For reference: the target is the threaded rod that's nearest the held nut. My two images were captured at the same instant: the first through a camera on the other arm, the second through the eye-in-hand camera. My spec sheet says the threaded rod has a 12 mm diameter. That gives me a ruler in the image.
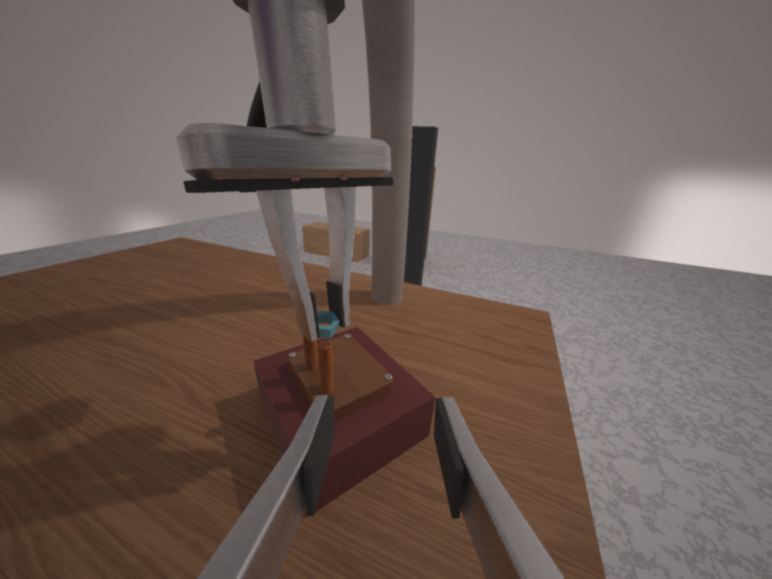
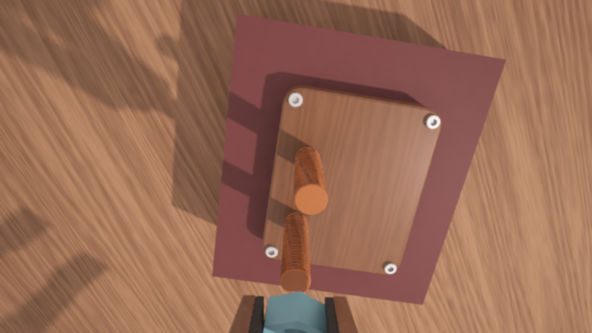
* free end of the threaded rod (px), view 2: (295, 282)
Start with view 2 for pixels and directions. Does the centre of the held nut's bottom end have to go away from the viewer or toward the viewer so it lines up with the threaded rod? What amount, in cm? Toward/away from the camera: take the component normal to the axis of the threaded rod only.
0.0 cm
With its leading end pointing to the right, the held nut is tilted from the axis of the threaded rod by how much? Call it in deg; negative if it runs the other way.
2.7
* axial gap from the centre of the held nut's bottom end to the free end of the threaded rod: 1.5 cm
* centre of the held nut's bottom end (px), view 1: (323, 328)
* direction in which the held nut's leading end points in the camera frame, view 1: [-0.21, 0.76, 0.62]
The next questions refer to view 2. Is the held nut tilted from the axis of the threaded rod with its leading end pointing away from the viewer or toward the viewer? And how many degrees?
toward, 16.8°
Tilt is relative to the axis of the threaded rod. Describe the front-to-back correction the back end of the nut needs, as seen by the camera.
Leaning toward the camera
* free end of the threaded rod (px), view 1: (324, 344)
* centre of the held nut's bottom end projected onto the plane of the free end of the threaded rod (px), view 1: (324, 344)
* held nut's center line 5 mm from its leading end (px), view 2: (294, 323)
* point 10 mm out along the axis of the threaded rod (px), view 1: (324, 333)
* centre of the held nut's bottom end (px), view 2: (294, 309)
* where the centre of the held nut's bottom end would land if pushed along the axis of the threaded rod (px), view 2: (295, 282)
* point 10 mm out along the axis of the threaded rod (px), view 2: (295, 300)
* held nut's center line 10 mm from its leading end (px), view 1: (324, 320)
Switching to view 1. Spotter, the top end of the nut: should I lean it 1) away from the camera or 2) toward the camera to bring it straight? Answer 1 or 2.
1
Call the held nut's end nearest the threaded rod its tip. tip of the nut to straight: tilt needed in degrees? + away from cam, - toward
-15.8°
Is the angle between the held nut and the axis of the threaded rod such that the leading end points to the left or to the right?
left
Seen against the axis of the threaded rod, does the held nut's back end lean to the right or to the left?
right
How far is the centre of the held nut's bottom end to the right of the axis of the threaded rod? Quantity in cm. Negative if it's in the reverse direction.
0.0
